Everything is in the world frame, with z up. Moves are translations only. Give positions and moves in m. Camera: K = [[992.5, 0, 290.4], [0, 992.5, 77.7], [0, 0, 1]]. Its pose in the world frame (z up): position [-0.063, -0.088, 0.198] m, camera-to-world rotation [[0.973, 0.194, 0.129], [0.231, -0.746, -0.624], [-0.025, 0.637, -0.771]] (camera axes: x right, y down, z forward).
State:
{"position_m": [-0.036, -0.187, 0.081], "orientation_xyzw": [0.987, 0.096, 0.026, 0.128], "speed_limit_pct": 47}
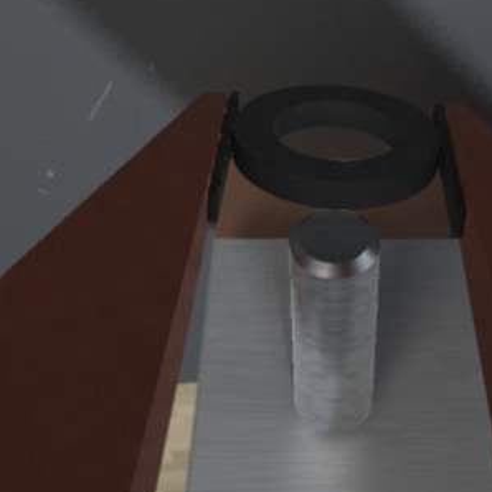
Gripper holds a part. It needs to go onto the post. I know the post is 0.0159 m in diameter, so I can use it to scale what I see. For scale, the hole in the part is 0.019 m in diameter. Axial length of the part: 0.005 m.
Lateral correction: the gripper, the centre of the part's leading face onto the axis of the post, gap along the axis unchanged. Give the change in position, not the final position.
[0.000, 0.000, -0.009]
